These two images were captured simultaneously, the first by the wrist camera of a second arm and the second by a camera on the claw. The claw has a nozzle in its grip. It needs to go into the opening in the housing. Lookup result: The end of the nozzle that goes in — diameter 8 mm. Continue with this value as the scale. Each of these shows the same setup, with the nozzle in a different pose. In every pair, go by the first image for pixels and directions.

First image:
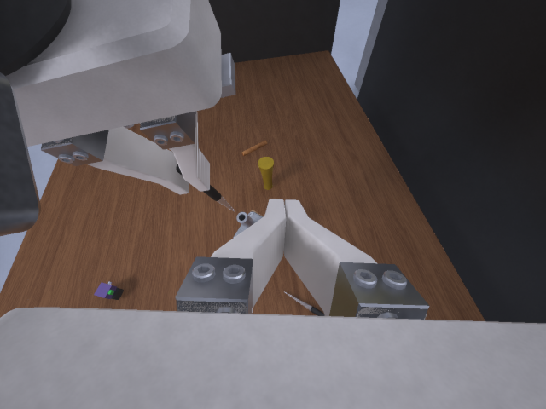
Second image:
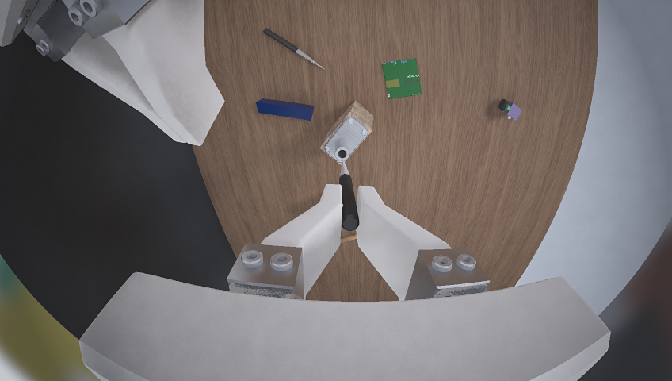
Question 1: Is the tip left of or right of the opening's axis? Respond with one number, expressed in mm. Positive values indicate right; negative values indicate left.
0.0
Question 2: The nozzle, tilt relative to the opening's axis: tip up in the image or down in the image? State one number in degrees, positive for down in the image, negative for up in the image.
0
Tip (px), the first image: (234, 211)

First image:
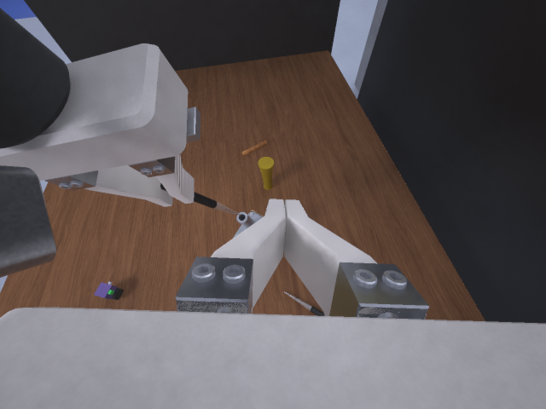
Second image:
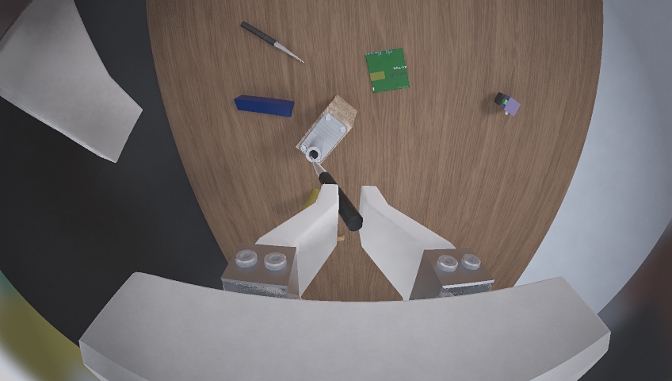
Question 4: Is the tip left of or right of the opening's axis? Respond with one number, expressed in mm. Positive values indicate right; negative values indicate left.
+1.5
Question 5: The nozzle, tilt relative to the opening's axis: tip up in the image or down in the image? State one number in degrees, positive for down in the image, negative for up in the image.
-1
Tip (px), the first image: (241, 215)
